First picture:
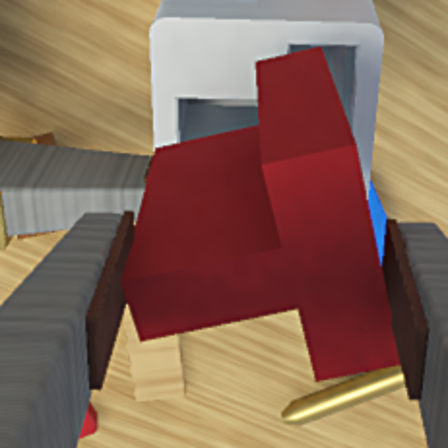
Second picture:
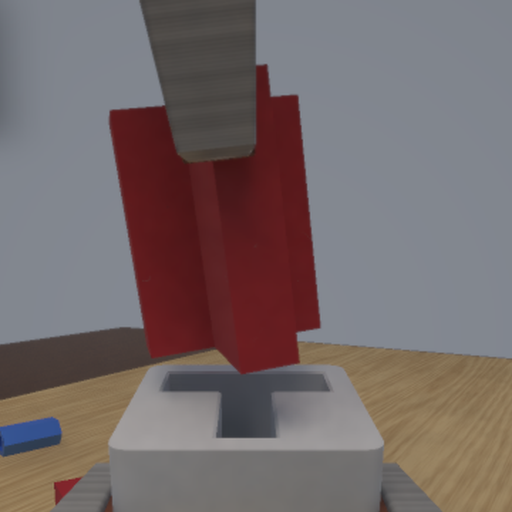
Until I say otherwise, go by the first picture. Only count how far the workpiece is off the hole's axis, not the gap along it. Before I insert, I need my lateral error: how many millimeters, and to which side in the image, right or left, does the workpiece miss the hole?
2.8 mm, left
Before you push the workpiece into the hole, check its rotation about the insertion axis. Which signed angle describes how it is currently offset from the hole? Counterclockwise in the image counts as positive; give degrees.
+14°
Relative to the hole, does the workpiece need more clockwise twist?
Yes.
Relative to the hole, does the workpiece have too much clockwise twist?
No.
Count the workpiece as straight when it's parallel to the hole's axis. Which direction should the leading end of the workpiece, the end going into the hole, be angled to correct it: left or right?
right
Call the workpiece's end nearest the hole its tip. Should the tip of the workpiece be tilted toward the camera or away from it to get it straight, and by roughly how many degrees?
Toward the camera, 7°
